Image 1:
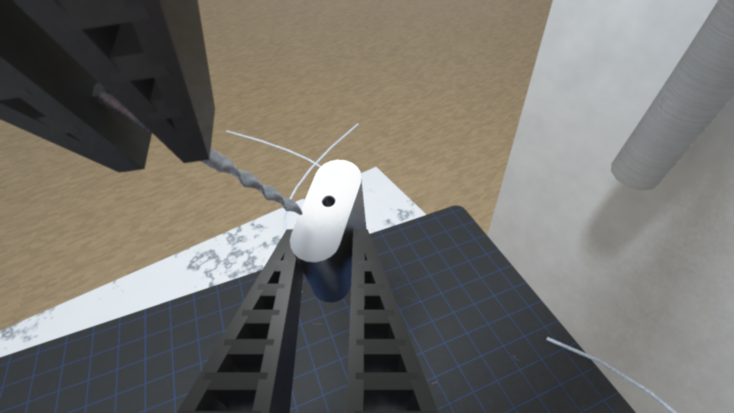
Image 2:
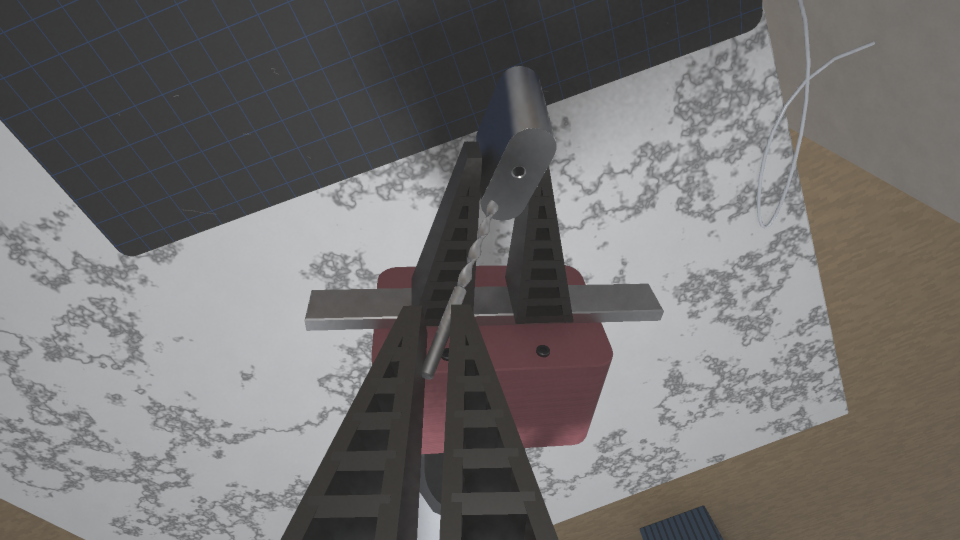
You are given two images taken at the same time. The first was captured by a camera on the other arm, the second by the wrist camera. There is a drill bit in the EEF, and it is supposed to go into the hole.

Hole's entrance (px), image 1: (328, 201)
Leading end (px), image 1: (298, 211)
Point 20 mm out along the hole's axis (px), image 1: (317, 156)
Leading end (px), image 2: (494, 203)
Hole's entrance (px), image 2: (518, 172)
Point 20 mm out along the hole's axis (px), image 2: (526, 220)
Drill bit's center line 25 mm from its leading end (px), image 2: (466, 275)
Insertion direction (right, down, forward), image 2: [-0.05, -0.73, 0.68]
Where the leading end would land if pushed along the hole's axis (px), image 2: (492, 190)
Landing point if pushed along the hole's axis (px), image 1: (303, 222)
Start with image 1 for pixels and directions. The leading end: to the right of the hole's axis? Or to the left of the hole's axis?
Left
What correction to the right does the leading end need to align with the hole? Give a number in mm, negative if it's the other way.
8.4
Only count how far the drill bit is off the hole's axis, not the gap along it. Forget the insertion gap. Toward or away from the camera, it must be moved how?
Away from the camera
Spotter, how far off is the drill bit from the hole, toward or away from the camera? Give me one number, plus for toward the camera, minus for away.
+4.2 mm
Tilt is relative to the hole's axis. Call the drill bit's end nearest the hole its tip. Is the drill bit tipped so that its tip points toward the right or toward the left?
Its tip points toward the right.
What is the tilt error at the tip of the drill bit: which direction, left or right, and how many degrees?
Right, 22°
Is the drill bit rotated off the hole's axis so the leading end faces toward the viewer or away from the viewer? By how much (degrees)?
3° away
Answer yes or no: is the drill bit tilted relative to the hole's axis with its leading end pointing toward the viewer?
No
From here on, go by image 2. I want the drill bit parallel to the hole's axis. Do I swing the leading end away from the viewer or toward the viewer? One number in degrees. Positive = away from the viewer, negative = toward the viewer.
5
